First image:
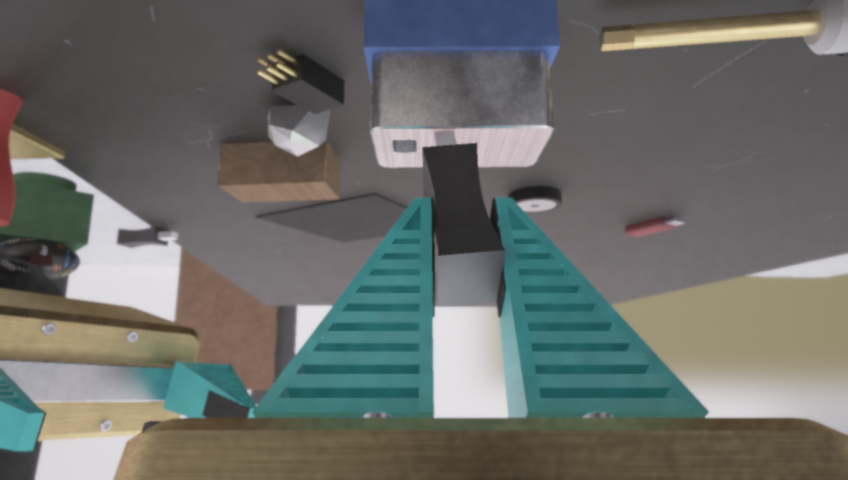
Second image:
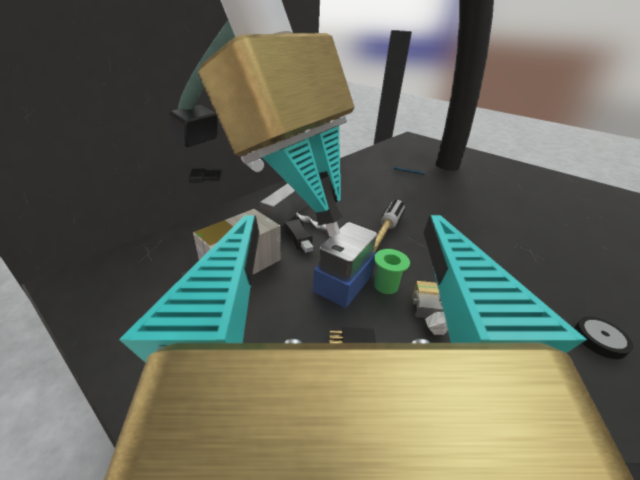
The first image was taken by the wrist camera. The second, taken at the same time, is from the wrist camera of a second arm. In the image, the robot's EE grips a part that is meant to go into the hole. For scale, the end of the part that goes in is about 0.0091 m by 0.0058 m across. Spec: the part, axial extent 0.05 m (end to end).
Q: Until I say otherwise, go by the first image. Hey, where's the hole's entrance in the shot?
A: (404, 146)

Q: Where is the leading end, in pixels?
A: (443, 143)

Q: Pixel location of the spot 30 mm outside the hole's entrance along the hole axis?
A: (404, 242)

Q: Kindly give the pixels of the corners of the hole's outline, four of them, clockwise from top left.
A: (391, 140), (415, 140), (416, 153), (393, 153)

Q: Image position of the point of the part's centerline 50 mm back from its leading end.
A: (469, 278)

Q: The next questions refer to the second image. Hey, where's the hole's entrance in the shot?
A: (337, 247)

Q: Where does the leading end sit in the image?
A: (335, 234)

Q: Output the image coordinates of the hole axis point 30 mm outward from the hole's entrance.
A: (340, 217)

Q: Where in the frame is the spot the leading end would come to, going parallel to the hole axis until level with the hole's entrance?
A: (334, 237)

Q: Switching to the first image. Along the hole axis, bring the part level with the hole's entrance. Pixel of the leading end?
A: (443, 133)

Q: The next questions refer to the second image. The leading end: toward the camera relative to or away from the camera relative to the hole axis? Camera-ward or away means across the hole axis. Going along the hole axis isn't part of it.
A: away

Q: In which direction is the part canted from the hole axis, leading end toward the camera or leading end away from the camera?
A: toward

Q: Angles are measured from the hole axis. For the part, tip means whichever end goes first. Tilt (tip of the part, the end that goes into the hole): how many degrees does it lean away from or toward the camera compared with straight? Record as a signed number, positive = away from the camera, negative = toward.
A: -20°

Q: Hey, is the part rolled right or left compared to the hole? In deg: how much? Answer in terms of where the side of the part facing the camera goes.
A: 0°

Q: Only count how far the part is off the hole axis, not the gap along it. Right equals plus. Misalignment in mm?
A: -3 mm

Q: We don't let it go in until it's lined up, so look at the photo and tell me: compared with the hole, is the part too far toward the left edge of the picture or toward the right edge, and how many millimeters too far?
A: Toward the left edge, 3 mm

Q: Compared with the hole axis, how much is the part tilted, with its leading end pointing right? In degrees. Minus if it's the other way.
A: 24
